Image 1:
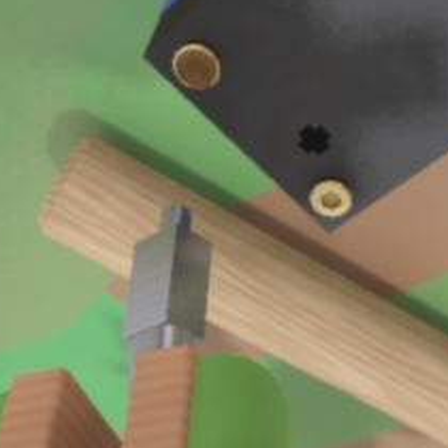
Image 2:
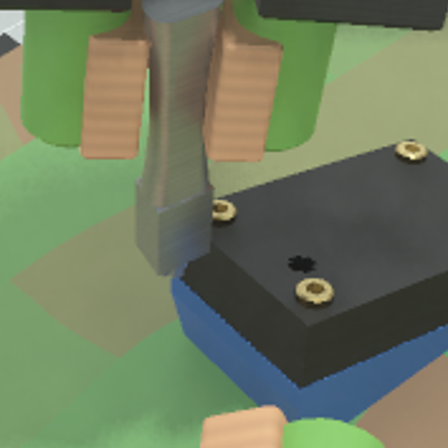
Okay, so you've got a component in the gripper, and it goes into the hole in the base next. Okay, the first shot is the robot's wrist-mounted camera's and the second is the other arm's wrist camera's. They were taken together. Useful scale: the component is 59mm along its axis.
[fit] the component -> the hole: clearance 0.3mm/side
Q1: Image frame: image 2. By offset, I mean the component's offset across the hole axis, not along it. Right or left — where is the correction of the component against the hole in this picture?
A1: Right
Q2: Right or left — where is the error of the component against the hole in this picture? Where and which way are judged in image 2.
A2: Left
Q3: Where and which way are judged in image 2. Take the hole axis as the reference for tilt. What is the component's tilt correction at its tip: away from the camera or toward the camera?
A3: The tip needs 20° toward the camera.
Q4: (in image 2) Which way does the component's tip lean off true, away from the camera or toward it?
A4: Away
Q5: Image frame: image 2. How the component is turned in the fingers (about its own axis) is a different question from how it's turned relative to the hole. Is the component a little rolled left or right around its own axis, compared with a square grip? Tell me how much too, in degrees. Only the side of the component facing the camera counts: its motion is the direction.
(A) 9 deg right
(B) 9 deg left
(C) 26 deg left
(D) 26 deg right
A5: D
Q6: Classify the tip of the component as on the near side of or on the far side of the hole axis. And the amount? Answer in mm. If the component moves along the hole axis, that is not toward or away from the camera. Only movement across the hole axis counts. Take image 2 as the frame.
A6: near side, 9.7 mm
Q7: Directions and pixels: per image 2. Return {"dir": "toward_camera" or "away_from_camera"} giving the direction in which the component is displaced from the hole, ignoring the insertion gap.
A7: {"dir": "toward_camera"}
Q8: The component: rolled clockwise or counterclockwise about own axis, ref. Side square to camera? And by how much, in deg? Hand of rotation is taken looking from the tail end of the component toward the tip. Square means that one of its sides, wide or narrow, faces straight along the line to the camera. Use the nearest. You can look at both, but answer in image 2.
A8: Can't tell exactly from this view: somewhere between 14 deg counterclockwise and 56 deg counterclockwise. A closer look or another angle would help.
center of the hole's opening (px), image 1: [314, 140]
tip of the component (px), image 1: [177, 211]
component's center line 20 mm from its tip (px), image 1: [164, 327]
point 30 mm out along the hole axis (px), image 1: [297, 268]
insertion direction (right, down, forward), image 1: [0.05, -0.71, 0.70]
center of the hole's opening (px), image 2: [302, 264]
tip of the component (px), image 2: [172, 268]
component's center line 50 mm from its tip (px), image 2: [180, 49]
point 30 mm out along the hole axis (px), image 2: [322, 110]
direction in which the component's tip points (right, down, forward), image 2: [-0.20, 0.45, 0.87]
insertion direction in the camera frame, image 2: [-0.17, 0.72, 0.67]
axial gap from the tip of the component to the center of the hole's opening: 3.9 mm
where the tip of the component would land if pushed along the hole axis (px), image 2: [171, 287]
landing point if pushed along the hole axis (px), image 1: [181, 197]
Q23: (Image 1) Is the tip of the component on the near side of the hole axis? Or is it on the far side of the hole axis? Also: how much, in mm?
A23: far side, 15.8 mm
